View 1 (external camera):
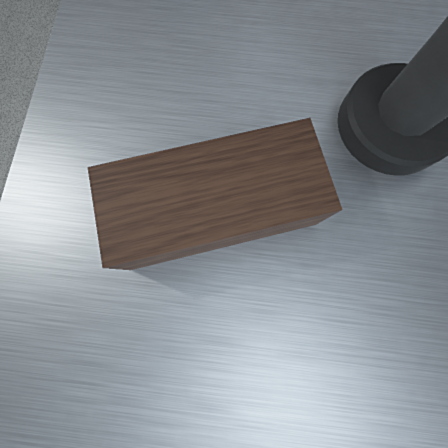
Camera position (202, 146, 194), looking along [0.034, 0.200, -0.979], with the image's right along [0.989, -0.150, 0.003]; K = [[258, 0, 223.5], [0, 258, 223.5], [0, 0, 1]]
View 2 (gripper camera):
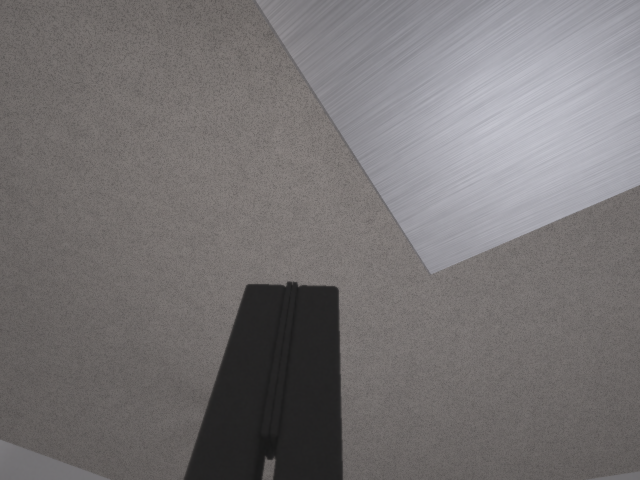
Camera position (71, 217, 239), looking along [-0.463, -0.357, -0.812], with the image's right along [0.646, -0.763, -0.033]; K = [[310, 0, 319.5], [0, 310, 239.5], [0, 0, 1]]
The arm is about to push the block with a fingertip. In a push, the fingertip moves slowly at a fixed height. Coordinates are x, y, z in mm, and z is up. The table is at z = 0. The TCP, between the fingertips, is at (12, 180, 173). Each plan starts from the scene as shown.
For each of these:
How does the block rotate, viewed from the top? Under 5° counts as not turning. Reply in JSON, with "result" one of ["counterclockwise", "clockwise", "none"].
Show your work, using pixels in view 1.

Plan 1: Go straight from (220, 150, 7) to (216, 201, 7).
Center of mass: (214, 199)
Path: (245, 267) to (229, 200)
Looking along the push, its line passes 12 mm right of the center of mass.
Pushing on the right turns it counterclockwise.
Answer: {"result": "counterclockwise"}

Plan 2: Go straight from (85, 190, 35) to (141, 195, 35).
Center of mass: (214, 199)
Path: (26, 234) to (114, 214)
Looking along the push, its line passes 1 mm left of the center of mass.
That leaves almost no lever to turn it.
Answer: {"result": "none"}

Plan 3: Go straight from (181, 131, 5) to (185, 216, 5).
Center of mass: (214, 199)
Path: (196, 303) to (186, 188)
Looking along the push, its line passes 20 mm left of the center of mass.
Pushing on the left turns it clockwise.
Answer: {"result": "clockwise"}
